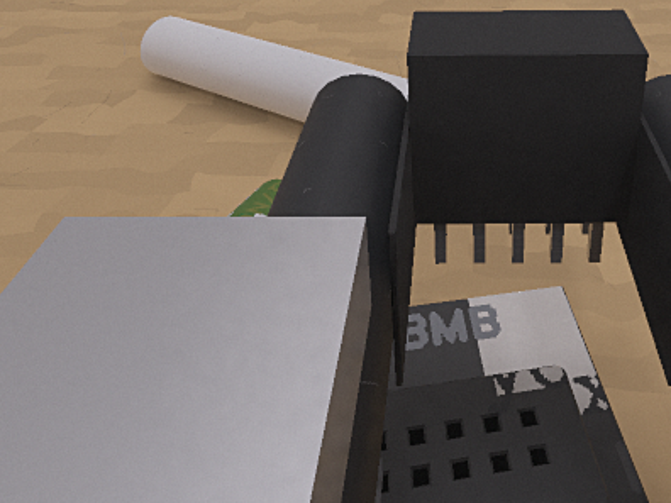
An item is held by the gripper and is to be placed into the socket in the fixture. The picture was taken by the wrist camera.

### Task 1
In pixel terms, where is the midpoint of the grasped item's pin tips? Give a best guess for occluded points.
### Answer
(515, 244)
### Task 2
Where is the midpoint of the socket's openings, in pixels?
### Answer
(457, 448)
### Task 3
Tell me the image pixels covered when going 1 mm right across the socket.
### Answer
7.7
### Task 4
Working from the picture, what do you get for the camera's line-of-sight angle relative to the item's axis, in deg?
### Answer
45°
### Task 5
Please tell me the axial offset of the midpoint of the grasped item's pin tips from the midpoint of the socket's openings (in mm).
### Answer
21.1 mm
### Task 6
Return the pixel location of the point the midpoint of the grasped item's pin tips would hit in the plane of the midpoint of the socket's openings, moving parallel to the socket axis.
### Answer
(511, 355)
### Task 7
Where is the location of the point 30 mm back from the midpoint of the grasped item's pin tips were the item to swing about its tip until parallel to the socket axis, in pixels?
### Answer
(523, 47)
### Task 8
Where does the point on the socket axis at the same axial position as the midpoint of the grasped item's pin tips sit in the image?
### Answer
(457, 327)
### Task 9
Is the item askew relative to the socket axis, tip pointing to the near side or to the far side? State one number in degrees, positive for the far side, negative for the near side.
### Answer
+2
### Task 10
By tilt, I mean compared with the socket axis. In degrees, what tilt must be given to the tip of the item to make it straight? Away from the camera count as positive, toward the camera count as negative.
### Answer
-2°
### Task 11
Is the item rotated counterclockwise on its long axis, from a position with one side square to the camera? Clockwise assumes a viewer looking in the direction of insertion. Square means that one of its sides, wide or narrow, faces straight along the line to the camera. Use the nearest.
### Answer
yes
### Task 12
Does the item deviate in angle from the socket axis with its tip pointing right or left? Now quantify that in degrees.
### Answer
0°
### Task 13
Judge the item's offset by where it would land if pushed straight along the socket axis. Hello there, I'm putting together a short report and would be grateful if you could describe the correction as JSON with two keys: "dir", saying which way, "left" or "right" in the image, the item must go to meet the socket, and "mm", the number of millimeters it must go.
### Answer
{"dir": "left", "mm": 7.1}
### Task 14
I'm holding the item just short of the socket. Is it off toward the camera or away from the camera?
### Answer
It's off away from the camera.
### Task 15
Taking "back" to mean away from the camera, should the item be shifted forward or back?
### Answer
forward
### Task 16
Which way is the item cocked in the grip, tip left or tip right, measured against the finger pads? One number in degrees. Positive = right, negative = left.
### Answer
0
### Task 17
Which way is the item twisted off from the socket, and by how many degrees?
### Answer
Clockwise, 9°
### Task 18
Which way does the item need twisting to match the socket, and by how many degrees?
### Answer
Counterclockwise, 9°
